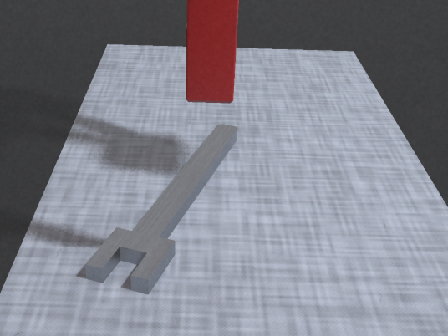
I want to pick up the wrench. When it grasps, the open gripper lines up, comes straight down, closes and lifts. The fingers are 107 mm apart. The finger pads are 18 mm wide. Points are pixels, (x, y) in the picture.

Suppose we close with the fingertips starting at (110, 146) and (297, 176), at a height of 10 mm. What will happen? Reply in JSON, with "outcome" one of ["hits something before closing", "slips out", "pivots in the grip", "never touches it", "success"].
{"outcome": "never touches it"}
